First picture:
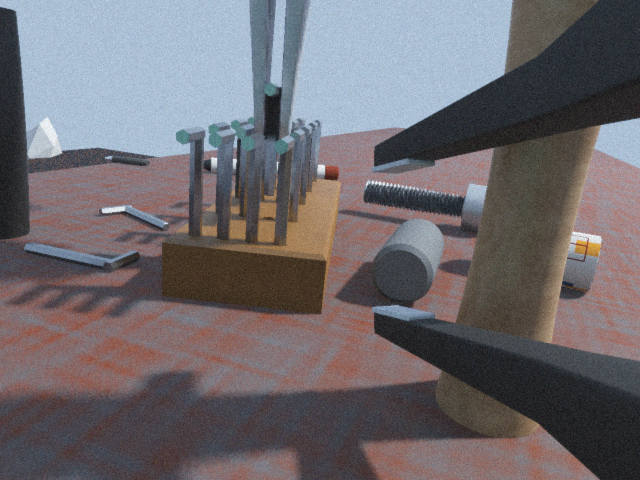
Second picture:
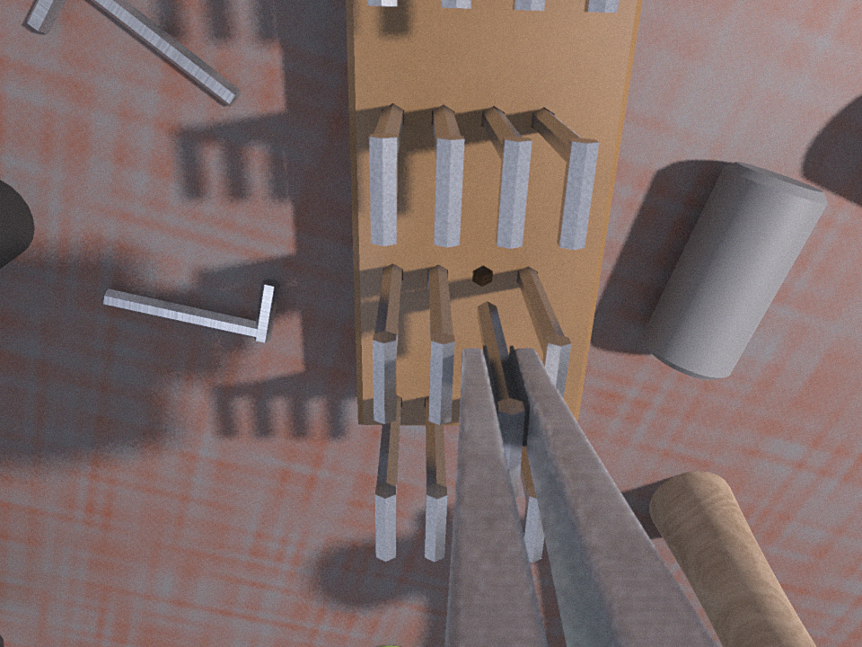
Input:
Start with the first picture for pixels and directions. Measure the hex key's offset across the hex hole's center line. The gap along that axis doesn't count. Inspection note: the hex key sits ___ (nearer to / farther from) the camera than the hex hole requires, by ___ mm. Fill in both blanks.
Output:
Nearer to, 4 mm

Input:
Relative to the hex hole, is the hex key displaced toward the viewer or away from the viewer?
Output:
Toward the viewer

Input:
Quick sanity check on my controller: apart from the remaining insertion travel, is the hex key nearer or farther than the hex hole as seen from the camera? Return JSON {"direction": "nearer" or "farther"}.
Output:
{"direction": "nearer"}
